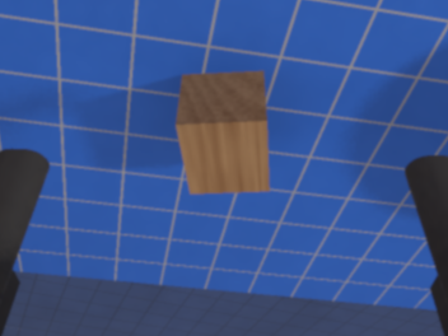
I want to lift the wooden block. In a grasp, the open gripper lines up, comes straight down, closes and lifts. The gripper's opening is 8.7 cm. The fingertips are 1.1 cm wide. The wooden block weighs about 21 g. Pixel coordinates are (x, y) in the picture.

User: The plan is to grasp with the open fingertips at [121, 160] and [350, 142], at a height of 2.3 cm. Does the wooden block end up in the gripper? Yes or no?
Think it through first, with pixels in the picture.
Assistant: Way in: clear.
The fingers overlap it by 0.3 cm from their tips.
Width at the pads: 3.1 cm
Once gripped, the pads press on it head-on.
Weight: about 21 g
Center of mass: [226, 133], 0.1 cm horizontally from the middle of where it's gripped
The pads can hold that.
Answer: Yes
